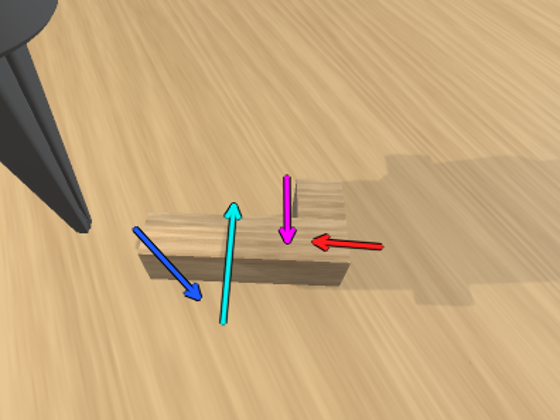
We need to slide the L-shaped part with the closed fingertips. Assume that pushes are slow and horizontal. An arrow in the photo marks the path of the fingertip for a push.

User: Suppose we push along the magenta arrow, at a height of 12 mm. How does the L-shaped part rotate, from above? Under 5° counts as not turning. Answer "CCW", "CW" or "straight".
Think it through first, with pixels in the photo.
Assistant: The push goes from (286, 177) to (287, 241).
In the photo, it goes mostly down.
The center of mass is at (261, 241).
The push's line passes right of the center of mass.
Pushing down, right of the center of mass, turns it clockwise.
Answer: CW
